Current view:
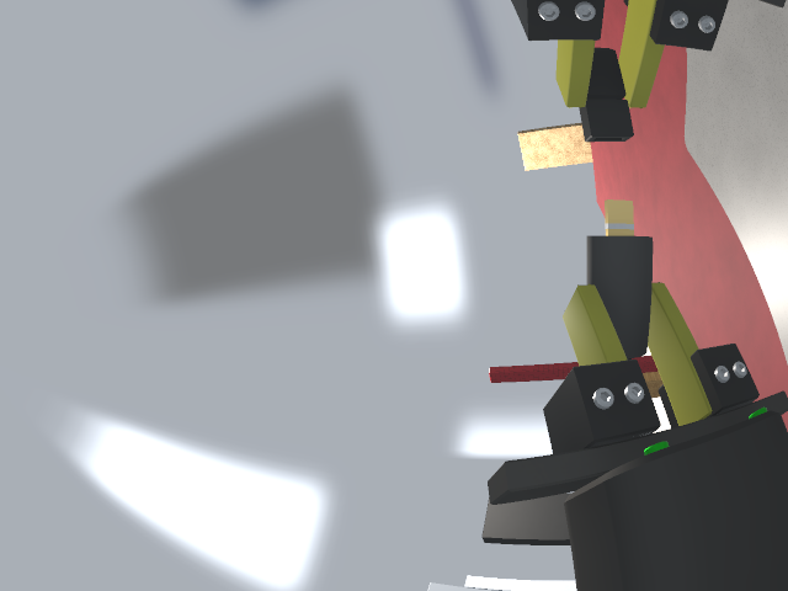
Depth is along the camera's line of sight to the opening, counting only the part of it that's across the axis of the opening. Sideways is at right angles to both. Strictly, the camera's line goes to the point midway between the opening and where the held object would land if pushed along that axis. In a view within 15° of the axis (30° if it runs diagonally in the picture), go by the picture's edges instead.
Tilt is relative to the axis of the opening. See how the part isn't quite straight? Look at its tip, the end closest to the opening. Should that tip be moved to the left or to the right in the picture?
Left

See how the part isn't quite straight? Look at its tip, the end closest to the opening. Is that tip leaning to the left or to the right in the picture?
Right

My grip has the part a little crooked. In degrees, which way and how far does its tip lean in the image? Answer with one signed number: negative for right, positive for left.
-2.7°
